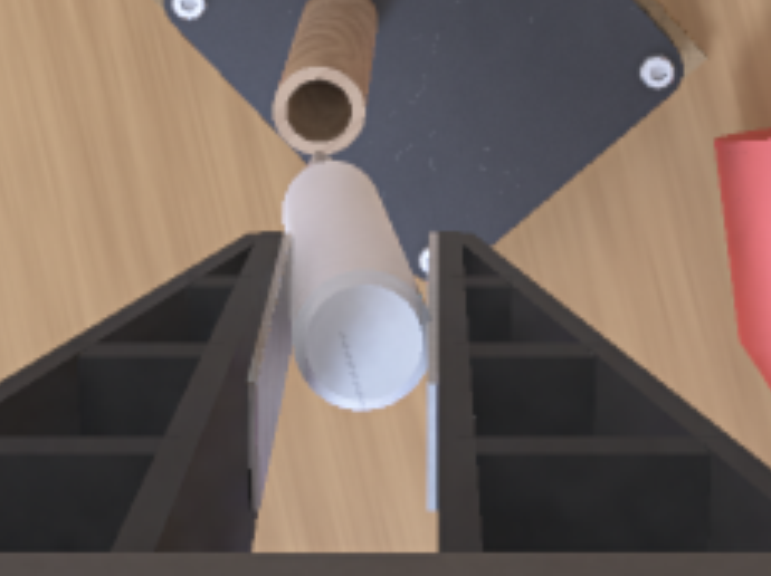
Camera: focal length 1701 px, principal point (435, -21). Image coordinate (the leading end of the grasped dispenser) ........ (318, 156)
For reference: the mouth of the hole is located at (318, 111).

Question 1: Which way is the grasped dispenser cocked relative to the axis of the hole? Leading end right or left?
left
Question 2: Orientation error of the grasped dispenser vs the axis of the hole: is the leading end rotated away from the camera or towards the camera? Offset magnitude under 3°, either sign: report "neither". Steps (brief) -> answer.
Leading end at (318, 156)
50 mm back along its center line: (333, 216)
If it were straight, that would be at (289, 296)
The difference has a component of 83.8 px towards the camera
At about 8.4 px/mm, that's 83.8 / 8.4 = 10.0 mm
Its back end leans asin(10.0 / 50) = 12° that way, so its leading end points away from the camera
Final answer: away
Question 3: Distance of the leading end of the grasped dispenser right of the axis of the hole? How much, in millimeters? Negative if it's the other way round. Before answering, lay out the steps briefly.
Leading end at (318, 156), hole at (318, 111)
Gap along the axis ≈ 18.3 mm
Pushed straight in, it lands at (327, 118)
Its miss has a component of 9.6 px right
Scale that way ≈ 6.61 px/mm
Offset = 9.6 / 6.61 = 1.5 mm
Final answer: 1.5
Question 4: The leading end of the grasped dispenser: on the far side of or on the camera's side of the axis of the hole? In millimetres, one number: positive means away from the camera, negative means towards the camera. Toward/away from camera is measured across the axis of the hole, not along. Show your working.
Leading end at (318, 156), hole at (318, 111)
Gap along the axis ≈ 18.3 mm
Pushed straight in, it lands at (327, 118)
Its miss has a component of 5.7 px away from the camera
Scale that way ≈ 6.32 px/mm
Offset = 5.7 / 6.32 = 0.9 mm
Final answer: 0.9
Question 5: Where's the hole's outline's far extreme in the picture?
(312, 141)
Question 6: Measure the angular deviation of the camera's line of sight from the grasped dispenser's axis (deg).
8°
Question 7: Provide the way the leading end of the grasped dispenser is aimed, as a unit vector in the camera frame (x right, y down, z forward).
[-0.10, -0.03, 0.99]
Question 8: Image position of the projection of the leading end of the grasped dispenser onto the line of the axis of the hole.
(310, 148)
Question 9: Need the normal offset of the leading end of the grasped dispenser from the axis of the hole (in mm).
1.7 mm
